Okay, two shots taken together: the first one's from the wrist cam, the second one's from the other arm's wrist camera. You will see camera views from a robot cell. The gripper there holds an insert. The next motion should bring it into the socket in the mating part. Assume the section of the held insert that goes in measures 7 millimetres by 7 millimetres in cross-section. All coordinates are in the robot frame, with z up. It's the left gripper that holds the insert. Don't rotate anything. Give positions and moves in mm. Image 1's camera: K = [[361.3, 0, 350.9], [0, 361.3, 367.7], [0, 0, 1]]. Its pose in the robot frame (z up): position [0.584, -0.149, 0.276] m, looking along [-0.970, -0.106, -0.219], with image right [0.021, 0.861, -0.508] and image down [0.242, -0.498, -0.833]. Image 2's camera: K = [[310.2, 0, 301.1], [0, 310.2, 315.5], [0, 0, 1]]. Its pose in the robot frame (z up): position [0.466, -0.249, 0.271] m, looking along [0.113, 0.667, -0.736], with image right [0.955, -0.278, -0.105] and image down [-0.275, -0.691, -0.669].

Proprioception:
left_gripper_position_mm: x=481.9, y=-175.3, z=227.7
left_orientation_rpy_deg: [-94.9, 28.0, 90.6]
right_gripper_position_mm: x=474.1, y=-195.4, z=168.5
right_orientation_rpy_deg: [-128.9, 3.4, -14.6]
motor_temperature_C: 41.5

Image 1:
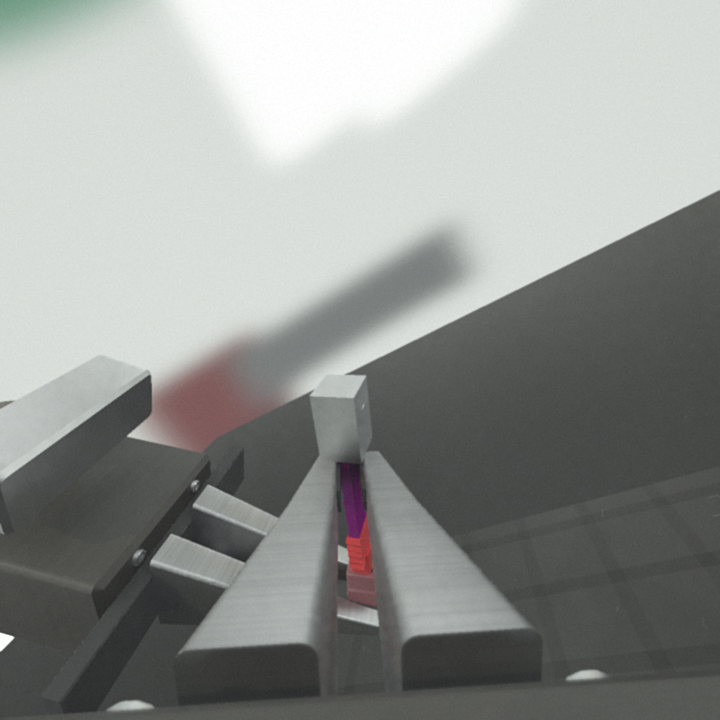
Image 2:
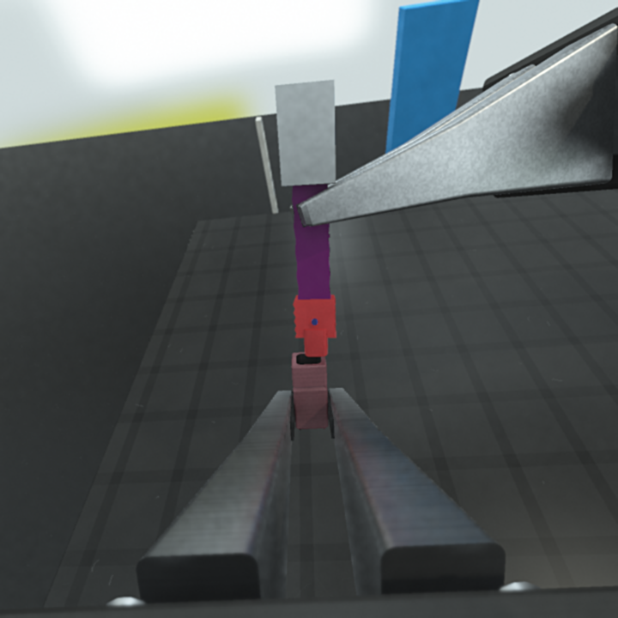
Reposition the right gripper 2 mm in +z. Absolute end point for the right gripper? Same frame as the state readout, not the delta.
x=474.1, y=-195.4, z=170.5
